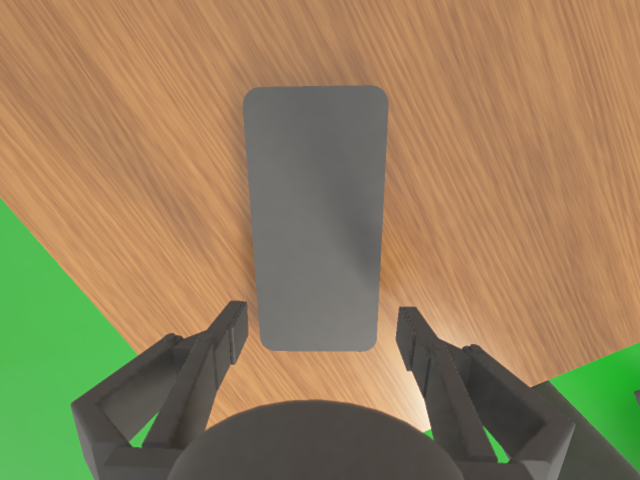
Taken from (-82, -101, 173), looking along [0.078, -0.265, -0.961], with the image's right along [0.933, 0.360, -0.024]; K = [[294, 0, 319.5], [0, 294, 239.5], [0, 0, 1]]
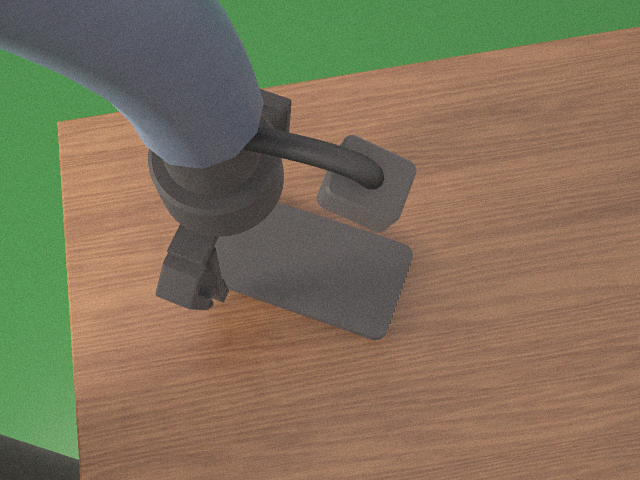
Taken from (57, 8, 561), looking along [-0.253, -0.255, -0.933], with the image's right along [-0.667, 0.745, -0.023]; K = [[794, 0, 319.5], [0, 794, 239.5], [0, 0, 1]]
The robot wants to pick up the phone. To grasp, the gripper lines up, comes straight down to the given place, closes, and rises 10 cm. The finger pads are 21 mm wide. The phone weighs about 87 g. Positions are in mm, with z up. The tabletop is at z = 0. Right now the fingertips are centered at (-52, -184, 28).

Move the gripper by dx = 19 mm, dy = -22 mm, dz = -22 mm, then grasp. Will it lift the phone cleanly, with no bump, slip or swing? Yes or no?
No
